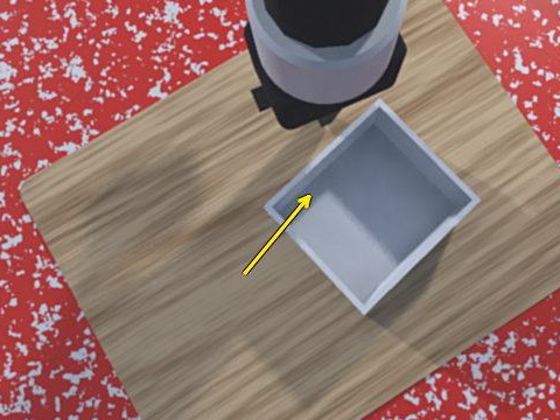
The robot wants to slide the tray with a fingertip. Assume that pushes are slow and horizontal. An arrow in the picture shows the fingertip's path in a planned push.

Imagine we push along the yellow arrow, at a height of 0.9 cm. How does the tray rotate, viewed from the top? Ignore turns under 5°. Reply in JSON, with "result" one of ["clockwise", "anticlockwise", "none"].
{"result": "clockwise"}
